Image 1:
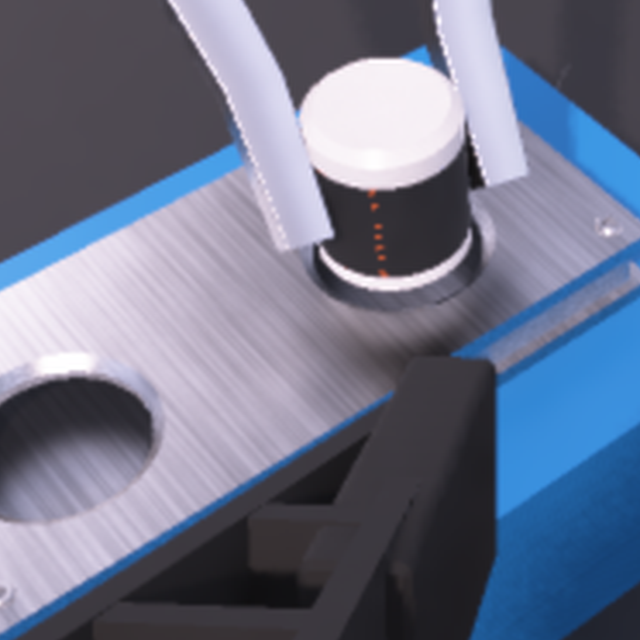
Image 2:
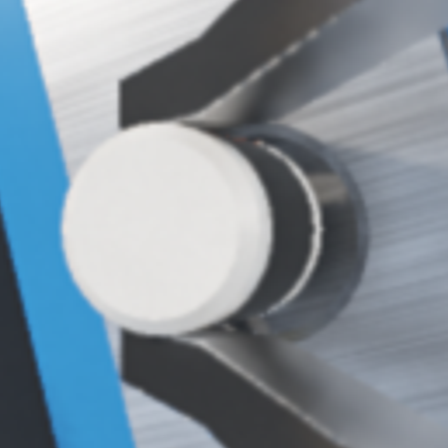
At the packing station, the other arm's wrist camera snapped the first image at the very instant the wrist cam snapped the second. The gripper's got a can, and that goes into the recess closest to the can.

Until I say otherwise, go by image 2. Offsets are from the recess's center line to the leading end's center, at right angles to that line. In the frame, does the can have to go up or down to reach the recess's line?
It has to go down in the frame.
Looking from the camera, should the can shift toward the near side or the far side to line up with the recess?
Near side
